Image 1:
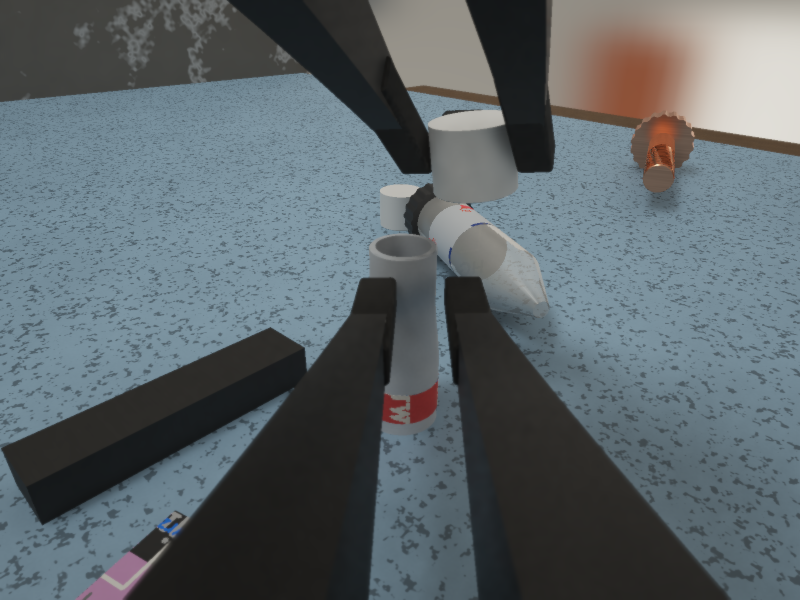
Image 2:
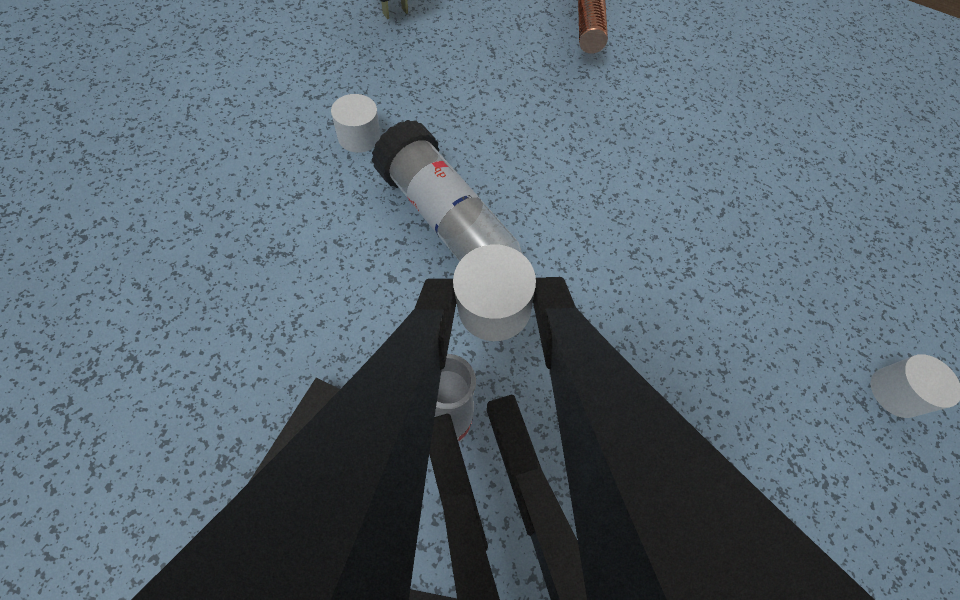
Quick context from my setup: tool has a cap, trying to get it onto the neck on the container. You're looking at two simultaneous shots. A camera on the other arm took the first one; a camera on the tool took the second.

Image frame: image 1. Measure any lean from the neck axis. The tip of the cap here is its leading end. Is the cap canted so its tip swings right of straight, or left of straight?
Right

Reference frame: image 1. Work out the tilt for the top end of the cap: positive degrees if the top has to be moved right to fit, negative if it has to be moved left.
+7°

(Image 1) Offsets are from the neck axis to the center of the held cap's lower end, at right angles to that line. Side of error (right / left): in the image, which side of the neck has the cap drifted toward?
Right

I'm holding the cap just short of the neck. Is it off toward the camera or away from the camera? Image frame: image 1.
It's off away from the camera.
